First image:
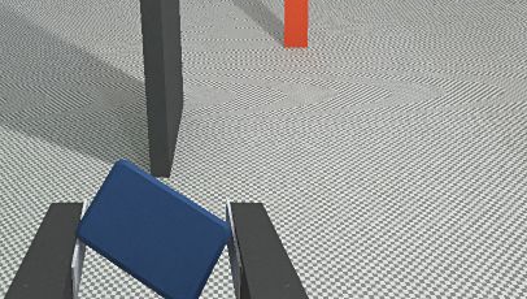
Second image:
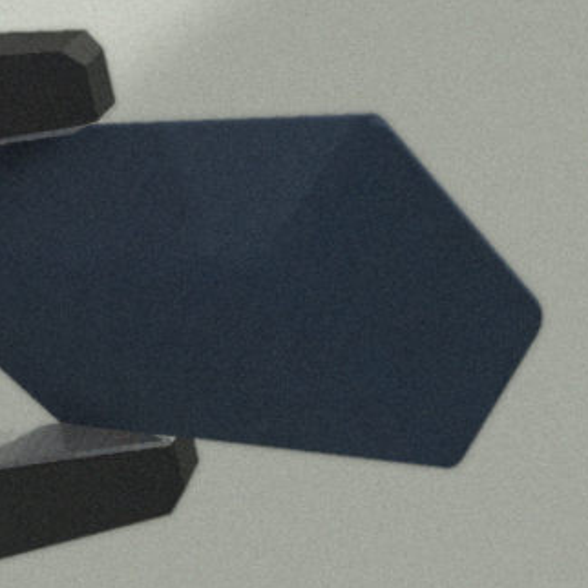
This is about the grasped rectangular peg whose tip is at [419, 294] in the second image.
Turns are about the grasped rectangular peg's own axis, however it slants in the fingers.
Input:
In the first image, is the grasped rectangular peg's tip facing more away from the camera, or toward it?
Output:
away
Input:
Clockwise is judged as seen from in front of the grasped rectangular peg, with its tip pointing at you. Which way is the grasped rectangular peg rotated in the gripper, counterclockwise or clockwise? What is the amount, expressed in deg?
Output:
counterclockwise, 31°
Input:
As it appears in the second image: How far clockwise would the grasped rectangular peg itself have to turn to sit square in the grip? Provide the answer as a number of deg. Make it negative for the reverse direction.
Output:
31
